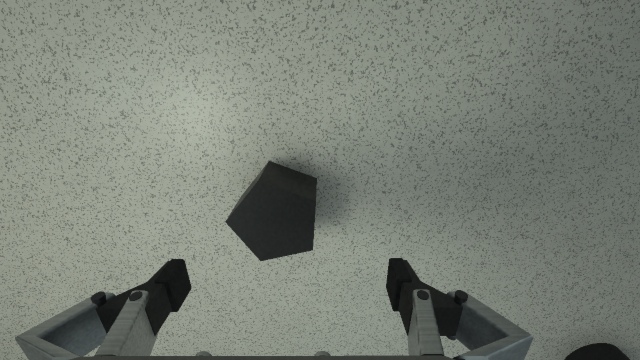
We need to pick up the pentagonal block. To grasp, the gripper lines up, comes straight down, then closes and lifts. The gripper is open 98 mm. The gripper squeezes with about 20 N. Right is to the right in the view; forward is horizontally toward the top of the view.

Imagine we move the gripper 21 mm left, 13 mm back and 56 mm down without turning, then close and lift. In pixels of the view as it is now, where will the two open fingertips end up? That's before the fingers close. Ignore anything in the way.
(198, 231) and (336, 230)

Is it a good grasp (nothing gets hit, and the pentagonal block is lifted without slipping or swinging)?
No.

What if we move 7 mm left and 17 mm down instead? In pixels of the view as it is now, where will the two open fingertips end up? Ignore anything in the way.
(190, 251) and (367, 250)

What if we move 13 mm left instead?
(161, 273) and (360, 272)

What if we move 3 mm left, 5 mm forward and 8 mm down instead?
(187, 253) and (377, 252)
